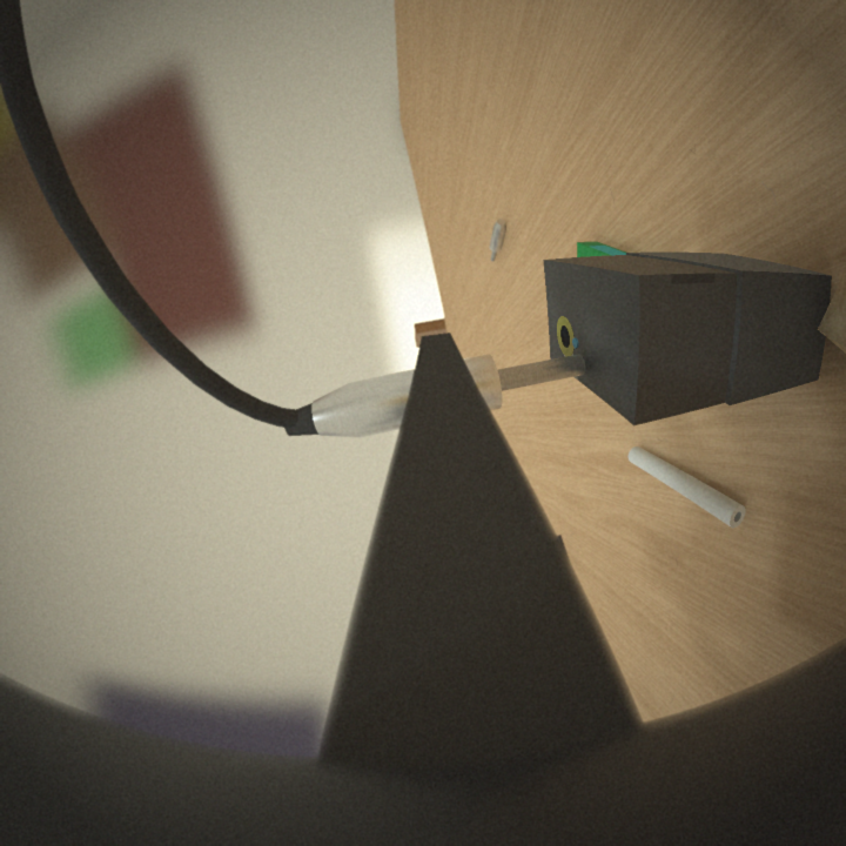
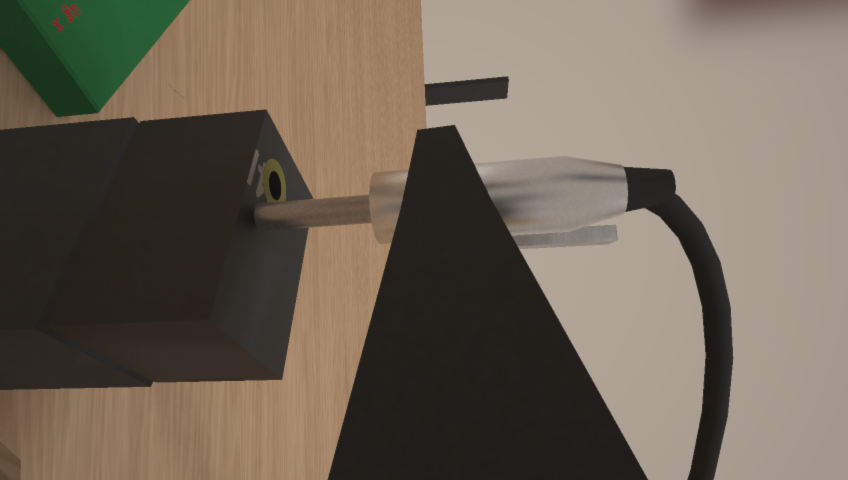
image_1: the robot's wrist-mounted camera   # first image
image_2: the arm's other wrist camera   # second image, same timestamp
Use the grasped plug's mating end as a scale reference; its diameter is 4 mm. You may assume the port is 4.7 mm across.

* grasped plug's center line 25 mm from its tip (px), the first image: (456, 389)
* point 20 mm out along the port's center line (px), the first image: (471, 351)
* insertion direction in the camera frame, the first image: [0.98, -0.18, 0.02]
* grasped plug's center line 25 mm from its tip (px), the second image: (428, 204)
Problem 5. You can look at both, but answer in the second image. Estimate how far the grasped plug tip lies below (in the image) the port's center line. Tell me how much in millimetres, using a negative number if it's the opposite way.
4.6
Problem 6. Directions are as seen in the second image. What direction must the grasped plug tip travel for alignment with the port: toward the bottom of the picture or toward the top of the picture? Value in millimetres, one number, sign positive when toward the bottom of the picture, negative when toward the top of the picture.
-4.6
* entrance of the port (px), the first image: (565, 336)
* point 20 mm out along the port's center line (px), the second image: (398, 176)
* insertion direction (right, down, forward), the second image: [-0.99, 0.06, 0.12]
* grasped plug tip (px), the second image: (256, 217)
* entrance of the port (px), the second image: (275, 185)
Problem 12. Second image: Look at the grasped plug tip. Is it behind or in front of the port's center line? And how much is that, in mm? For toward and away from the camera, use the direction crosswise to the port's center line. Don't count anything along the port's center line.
7.9 mm in front
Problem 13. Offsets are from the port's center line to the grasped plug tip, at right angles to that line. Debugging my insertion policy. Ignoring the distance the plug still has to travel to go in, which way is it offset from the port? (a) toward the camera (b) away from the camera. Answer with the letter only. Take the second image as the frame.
a
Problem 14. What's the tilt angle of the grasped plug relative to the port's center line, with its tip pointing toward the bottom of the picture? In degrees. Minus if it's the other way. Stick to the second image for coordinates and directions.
1
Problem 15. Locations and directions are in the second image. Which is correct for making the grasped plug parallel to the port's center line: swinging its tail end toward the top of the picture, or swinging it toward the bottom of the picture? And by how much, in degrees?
1° down
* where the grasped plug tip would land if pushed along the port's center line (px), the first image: (584, 364)
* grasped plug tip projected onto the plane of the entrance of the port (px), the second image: (255, 217)
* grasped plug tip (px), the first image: (583, 364)
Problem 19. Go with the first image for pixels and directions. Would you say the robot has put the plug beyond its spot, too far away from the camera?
No
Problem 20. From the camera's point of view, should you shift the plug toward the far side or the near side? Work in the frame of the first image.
The far side
